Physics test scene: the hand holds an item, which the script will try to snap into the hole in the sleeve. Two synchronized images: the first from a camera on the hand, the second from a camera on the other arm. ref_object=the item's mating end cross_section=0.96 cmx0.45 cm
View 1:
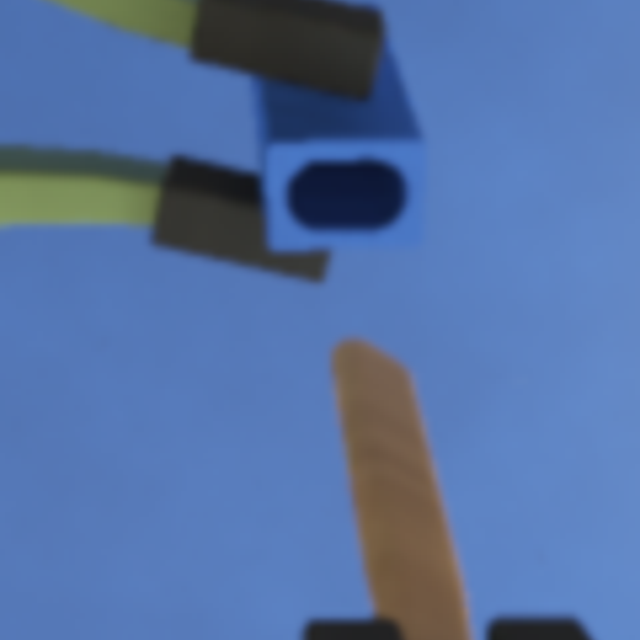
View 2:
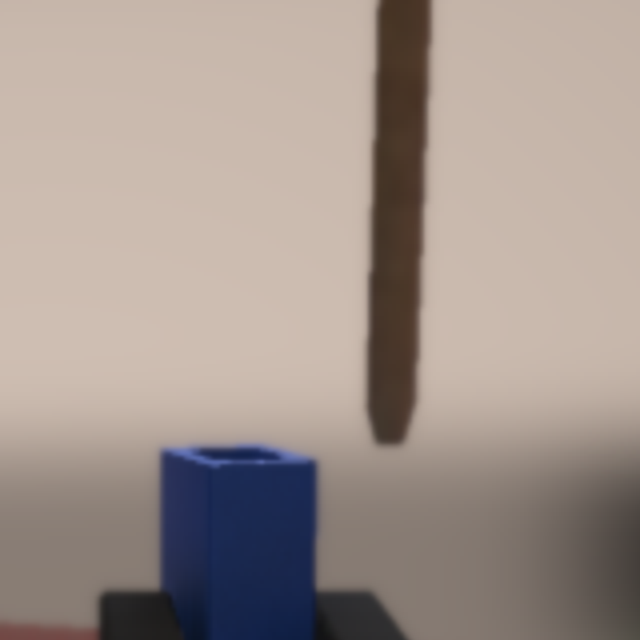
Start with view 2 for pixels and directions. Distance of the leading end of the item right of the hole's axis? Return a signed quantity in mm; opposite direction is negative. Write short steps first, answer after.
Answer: Leading end at (390, 442), hole at (236, 454)
Gap along the axis ≈ 0.1 mm
Pushed straight in, it lands at (390, 444)
Its miss has a component of 153.2 px right
Scale that way ≈ 10.13 px/mm
Offset = 153.2 / 10.13 = 15.1 mm
Answer: 15.1
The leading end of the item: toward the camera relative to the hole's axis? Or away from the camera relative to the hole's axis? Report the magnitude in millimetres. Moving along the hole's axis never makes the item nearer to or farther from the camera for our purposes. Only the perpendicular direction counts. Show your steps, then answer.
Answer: View 2: leading end at (390, 442), hole at (236, 454)
View 1: leading end at (368, 356), hole at (346, 195)
Let g be the gap along the axis, d the offset away from view 2's camera, and s the offset to the right in view 2
s ≈ 15.1 mm
In view 2 it looks 1.0 mm out along the axis: 0.99 g + 0.11 d - 0.01 s = 1.0
In view 1 it looks -1.4 mm across the axis (right is positive): 0.81 d - 0.58 s = -1.4
Solving: g = 0.2 mm, d = 9.1 mm
Answer: Away, 9.1 mm
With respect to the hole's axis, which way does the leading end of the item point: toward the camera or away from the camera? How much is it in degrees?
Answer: 0 degrees
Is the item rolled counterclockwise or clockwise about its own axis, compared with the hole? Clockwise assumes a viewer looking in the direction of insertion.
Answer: Clockwise
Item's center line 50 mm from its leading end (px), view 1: (411, 564)
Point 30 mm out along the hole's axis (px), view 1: (368, 293)
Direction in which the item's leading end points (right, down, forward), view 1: [-0.02, -0.52, 0.86]
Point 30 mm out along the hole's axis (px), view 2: (240, 132)
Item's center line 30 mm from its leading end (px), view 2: (400, 133)
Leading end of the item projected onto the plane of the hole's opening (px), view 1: (368, 355)
